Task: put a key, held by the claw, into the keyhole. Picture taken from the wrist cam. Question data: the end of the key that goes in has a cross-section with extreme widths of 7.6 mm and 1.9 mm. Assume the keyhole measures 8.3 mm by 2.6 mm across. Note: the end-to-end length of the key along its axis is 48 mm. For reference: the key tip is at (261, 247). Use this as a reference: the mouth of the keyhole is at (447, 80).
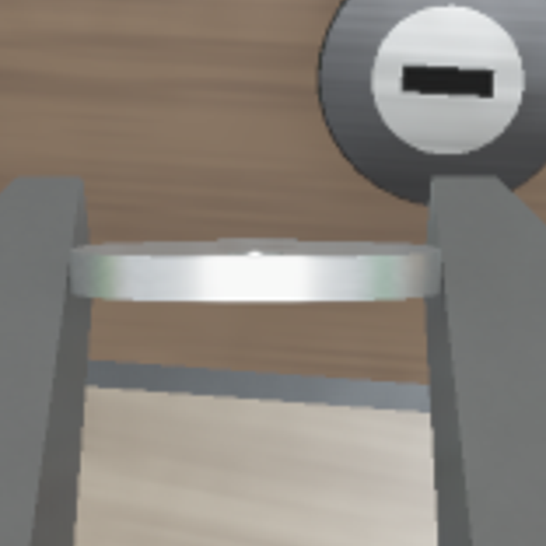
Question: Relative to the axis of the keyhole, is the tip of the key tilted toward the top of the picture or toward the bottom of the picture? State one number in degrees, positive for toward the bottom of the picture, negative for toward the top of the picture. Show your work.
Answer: Tip at (261, 247)
30 mm back along its center line: (257, 264)
If it were straight, that would be at (211, 350)
The difference has a component of 83.5 px toward the top of the picture
At about 12.74 px/mm, that's 83.5 / 12.74 = 6.6 mm
Its tail end leans asin(6.6 / 30) = 13° that way, so its tip points toward the bottom of the picture
Answer: +13

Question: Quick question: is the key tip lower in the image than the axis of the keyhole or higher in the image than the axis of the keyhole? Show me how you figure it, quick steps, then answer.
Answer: Tip at (261, 247), keyhole at (447, 80)
Gap along the axis ≈ 3.8 mm
Pushed straight in, it lands at (266, 237)
Its miss has a component of 160.6 px toward the bottom of the picture
Scale that way ≈ 10.64 px/mm
Offset = 160.6 / 10.64 = 15.1 mm
Answer: Lower

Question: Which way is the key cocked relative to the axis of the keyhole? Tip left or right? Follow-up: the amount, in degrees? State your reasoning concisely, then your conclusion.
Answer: Tip at (261, 247)
30 mm back along its center line: (257, 264)
If it were straight, that would be at (211, 350)
The difference has a component of 44.2 px right
At about 13.19 px/mm, that's 44.2 / 13.19 = 3.4 mm
Its tail end leans asin(3.4 / 30) = 7° that way, so its tip points left
Answer: Left, 7 degrees

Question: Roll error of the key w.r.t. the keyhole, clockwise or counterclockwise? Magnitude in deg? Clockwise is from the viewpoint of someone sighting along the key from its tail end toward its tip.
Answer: Counterclockwise, 3 degrees

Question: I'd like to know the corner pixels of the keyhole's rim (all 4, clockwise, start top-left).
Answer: (402, 64), (494, 69), (492, 97), (400, 92)

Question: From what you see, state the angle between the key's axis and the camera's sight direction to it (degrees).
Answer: 2 degrees

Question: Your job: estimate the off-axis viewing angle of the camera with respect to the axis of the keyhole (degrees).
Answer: 10 degrees
